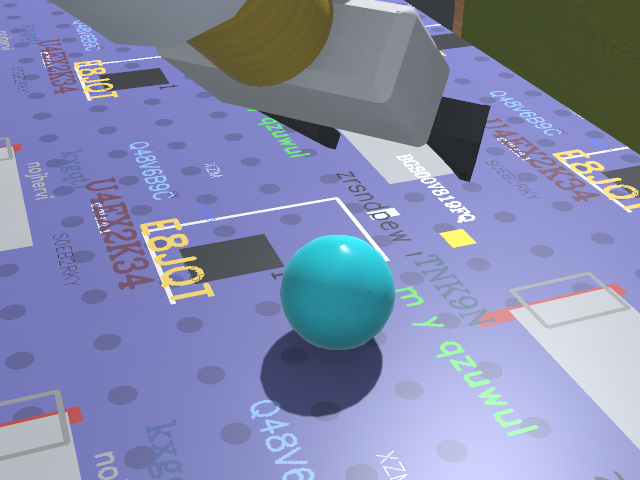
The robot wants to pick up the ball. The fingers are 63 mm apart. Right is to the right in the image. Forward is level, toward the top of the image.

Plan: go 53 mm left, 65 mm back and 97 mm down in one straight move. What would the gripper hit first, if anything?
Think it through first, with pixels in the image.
Path of the gripper's tip: (398, 156) to (282, 406)
Height above the table: 141 mm to 43 mm
Nothing is in the way.
Answer: Nothing
